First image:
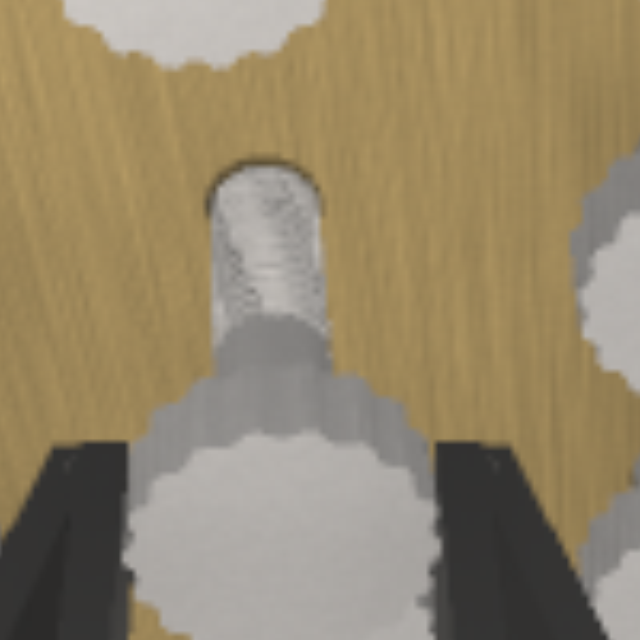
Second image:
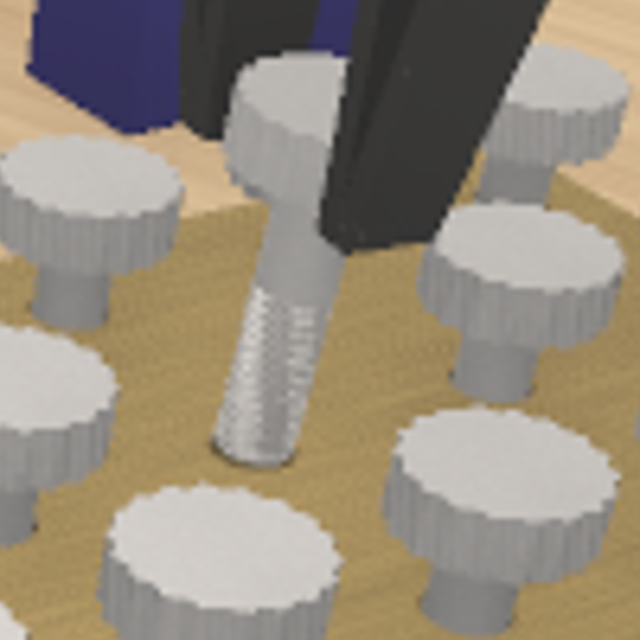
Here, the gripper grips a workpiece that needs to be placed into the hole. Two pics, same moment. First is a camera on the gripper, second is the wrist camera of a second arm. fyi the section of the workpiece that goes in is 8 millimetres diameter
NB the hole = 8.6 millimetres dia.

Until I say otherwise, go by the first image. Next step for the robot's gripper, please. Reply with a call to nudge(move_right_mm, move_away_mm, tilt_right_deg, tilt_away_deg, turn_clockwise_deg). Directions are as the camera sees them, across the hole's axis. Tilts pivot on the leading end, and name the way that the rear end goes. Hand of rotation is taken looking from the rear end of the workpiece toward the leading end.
nudge(0.0, -0.1, -2, 2, 0)
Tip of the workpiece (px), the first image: [264, 209]
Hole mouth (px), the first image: [264, 205]
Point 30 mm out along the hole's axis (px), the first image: [261, 492]
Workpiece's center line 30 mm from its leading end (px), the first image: [279, 484]
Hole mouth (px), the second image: [252, 448]
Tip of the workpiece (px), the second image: [253, 445]
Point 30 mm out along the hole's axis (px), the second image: [310, 162]
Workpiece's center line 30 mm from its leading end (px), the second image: [327, 162]
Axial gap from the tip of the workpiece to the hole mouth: 0 mm
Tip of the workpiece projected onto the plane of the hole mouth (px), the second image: [252, 448]
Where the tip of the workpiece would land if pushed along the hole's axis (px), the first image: [264, 206]

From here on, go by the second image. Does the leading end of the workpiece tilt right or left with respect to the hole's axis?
Left

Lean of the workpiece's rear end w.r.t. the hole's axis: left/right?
Right
